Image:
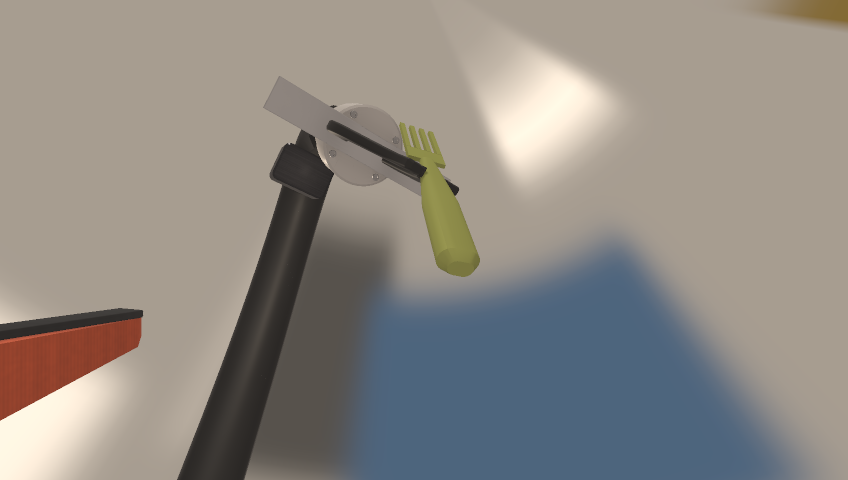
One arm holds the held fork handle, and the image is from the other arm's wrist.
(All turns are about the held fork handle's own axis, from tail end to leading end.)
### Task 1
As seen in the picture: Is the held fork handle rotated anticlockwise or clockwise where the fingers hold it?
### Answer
Anticlockwise

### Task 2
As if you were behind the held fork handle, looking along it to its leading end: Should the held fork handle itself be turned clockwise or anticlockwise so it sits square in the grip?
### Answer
Anticlockwise
